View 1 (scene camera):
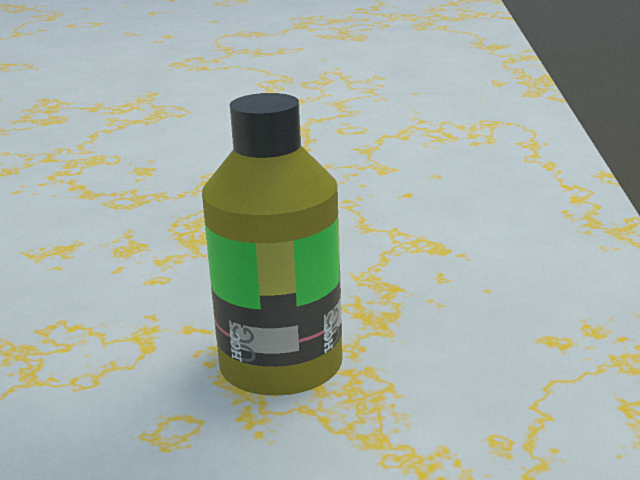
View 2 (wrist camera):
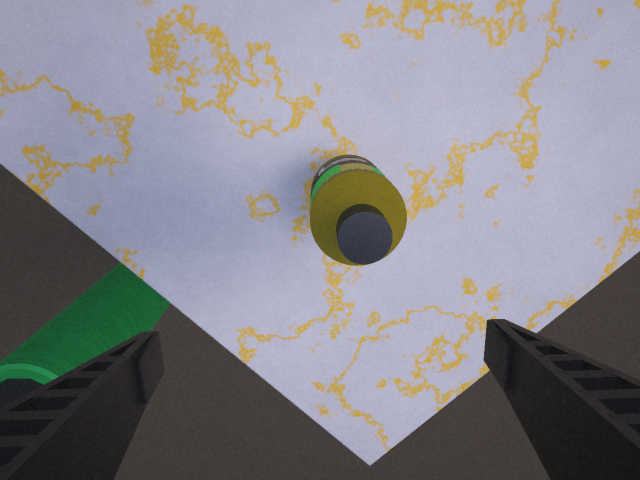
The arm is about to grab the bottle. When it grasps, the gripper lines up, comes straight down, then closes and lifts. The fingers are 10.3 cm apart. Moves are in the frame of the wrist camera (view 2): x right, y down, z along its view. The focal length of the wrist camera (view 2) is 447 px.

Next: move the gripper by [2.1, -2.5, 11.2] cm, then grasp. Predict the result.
It slips out of the fingers as they lift.
